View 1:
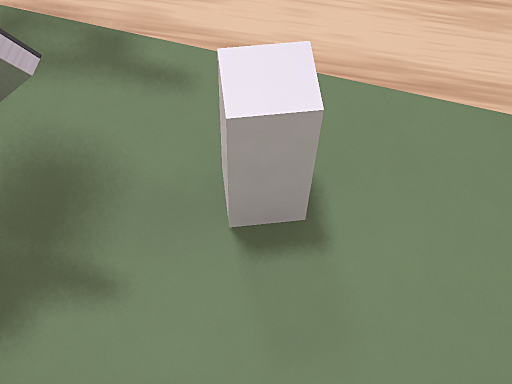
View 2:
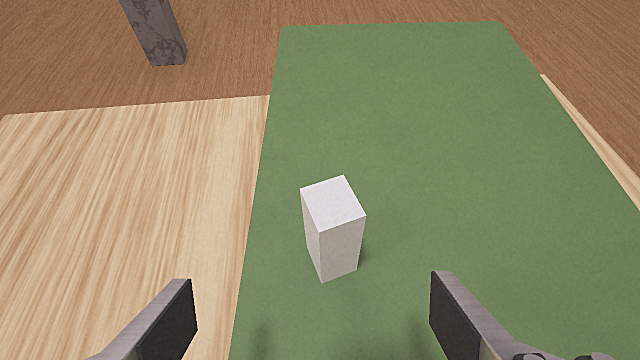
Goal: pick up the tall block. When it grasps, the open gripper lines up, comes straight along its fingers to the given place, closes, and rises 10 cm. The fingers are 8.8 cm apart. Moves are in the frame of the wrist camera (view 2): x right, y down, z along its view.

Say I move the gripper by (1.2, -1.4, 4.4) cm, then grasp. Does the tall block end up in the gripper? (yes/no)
no

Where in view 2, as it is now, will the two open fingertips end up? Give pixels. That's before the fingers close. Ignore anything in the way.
(251, 243) and (422, 238)

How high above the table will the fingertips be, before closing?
7.8 cm
